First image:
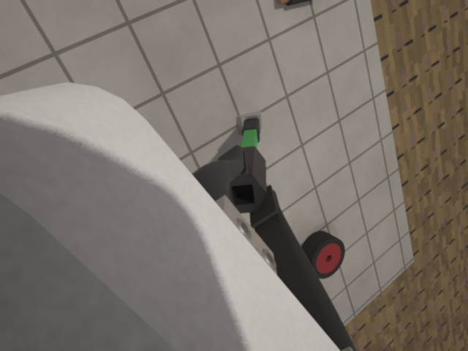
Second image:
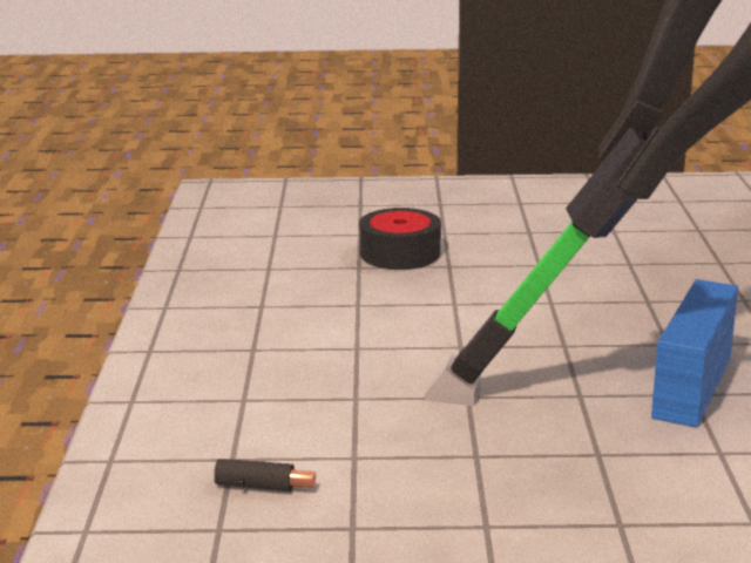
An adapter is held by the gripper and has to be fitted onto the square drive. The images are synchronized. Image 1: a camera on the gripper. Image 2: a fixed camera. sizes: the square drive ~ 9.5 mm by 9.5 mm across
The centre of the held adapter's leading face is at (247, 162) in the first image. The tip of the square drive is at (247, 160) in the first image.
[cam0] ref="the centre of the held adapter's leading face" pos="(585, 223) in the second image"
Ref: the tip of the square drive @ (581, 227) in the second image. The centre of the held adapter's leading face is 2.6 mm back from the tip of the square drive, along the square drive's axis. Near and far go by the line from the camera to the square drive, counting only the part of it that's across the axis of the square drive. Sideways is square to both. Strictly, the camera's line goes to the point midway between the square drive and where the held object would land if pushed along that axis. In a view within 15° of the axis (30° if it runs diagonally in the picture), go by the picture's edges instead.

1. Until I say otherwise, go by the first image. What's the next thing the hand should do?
It's lined up and straight, so push it straight on.
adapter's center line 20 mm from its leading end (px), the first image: (245, 174)
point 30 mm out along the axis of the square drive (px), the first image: (245, 179)
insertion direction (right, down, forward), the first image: [0.08, -0.36, 0.93]
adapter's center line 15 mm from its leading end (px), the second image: (606, 197)
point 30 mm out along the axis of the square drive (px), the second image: (624, 175)
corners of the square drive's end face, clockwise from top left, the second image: (574, 217), (591, 230), (589, 238), (571, 225)
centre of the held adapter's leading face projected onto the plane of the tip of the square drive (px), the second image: (581, 227)
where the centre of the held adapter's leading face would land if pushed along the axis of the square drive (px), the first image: (247, 160)
